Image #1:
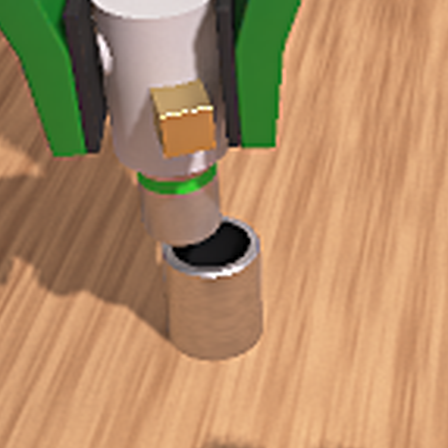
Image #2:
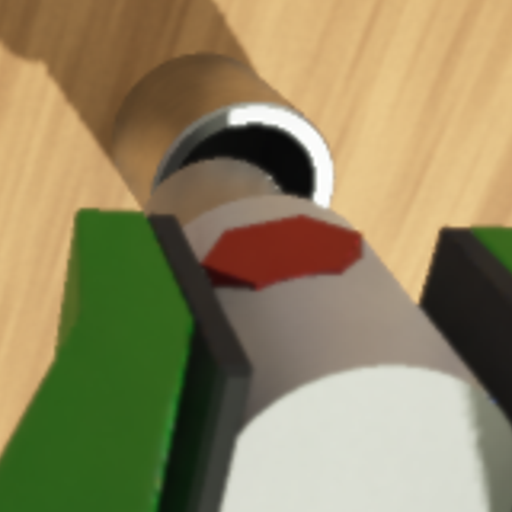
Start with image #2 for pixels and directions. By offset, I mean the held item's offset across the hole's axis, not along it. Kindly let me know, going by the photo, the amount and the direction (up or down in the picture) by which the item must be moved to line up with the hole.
Up, 1 mm

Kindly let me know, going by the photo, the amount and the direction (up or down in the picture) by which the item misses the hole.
Down, 1 mm

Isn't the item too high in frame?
No

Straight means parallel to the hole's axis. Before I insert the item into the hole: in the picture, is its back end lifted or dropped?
Dropped

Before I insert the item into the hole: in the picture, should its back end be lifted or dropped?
Lifted

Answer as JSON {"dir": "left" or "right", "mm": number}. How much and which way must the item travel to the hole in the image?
{"dir": "right", "mm": 4}

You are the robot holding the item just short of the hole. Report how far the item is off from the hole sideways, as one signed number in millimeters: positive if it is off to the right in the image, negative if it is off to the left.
-4 mm

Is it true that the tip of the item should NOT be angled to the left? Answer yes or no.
no
